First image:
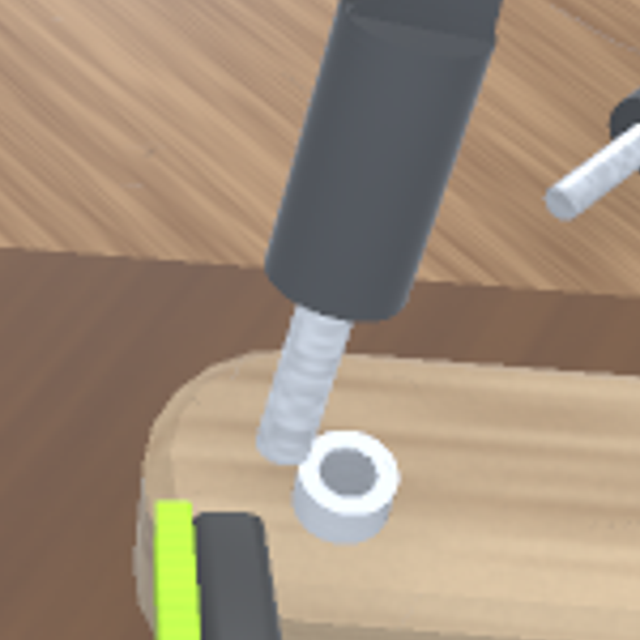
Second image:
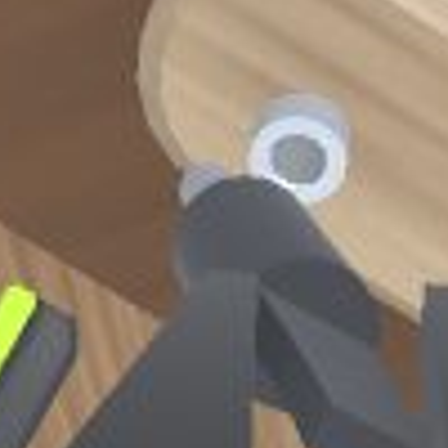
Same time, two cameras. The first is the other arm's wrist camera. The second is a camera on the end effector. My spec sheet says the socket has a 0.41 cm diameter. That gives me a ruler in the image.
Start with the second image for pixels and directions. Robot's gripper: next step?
Swing the held component's tail end 14° to the left and 15° away from the viewer, pivoting on its leading end. Move the held component 6.1 mm to the right. Then slide it straight in.
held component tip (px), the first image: [281, 448]
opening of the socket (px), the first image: [348, 471]
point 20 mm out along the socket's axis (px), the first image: [393, 301]
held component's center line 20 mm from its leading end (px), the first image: [360, 200]
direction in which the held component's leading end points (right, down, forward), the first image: [-0.20, 0.82, 0.53]
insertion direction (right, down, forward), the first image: [-0.05, 0.63, 0.78]
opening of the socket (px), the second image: [297, 160]
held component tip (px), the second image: [205, 188]
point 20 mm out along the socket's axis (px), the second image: [273, 295]
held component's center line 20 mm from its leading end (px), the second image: [260, 271]
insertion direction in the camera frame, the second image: [0.11, -0.35, 0.93]
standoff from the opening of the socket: 6.4 mm
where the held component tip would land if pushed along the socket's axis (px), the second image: [215, 149]
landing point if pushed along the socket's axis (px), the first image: [271, 498]
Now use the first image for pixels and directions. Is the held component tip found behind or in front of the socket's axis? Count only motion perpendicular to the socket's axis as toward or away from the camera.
in front
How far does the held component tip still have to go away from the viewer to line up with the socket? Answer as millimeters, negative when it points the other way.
3.7
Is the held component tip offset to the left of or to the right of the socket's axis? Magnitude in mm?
4.9 mm left
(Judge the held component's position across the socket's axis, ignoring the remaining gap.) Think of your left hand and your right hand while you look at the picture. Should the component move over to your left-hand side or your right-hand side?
It should move over to the right-hand side.
